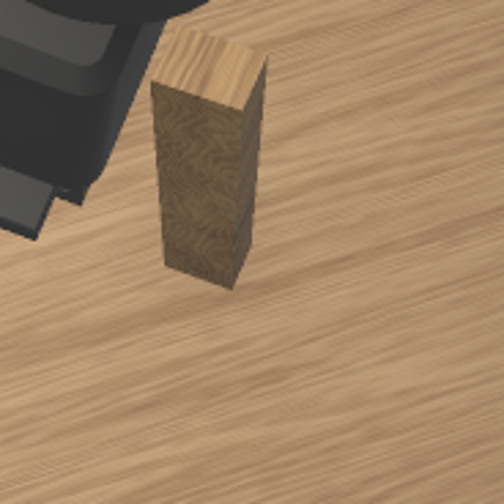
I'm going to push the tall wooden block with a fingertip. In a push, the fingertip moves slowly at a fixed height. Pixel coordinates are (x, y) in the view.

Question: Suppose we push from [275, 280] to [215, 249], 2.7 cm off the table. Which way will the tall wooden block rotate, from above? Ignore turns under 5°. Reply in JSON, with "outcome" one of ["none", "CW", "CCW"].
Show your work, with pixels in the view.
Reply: In the view, it goes mostly left.
The center of mass is at [208, 175]. Projected to the push's height, it's at [208, 224].
The push's line passes below the center of mass.
Pushing left, below the center of mass, turns it clockwise.
Answer: {"outcome": "CW"}
